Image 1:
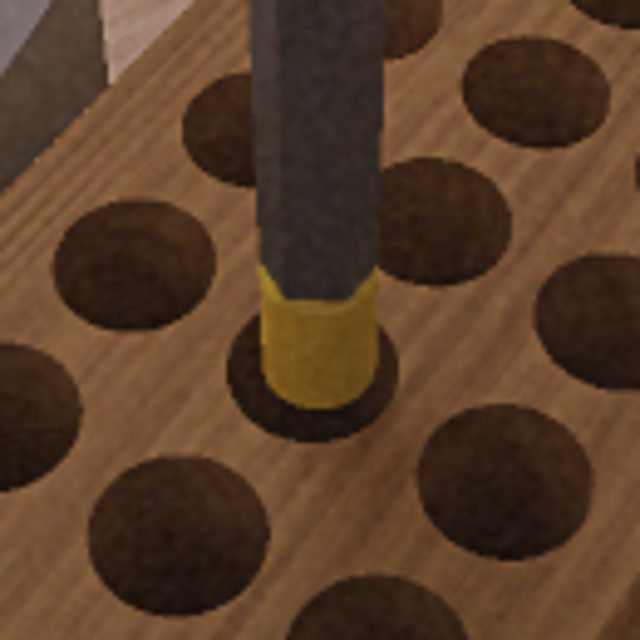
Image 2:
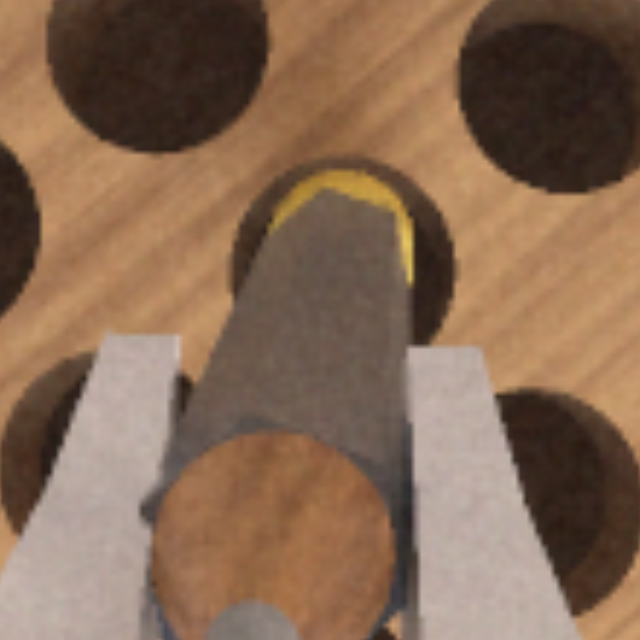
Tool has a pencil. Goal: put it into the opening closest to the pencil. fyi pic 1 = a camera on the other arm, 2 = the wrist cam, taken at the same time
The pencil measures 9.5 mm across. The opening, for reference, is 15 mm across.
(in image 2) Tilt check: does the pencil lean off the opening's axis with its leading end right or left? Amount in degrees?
right, 1 degree
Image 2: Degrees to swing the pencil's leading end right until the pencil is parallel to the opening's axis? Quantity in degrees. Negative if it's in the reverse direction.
-1
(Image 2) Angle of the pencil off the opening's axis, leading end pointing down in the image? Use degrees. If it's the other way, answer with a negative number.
-8
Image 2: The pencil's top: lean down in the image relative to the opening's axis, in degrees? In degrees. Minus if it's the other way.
8
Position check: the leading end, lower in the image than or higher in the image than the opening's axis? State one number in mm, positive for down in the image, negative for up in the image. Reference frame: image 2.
-2
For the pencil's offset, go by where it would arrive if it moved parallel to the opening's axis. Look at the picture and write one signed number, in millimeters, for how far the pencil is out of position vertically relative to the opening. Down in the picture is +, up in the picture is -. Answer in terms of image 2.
-2 mm
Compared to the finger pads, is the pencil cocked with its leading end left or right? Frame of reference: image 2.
right
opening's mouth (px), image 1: [312, 368]
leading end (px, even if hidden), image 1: [319, 372]
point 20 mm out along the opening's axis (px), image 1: [315, 228]
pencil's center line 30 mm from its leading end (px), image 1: [317, 105]
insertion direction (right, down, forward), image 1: [-0.01, 0.57, 0.82]
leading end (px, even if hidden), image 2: [341, 243]
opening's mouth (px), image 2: [342, 270]
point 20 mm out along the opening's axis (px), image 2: [343, 258]
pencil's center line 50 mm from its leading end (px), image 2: [322, 331]
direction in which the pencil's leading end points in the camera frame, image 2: [-0.01, 0.09, 1.00]
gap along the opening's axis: 2 mm
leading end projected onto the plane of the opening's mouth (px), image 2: [341, 244]
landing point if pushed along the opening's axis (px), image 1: [319, 384]
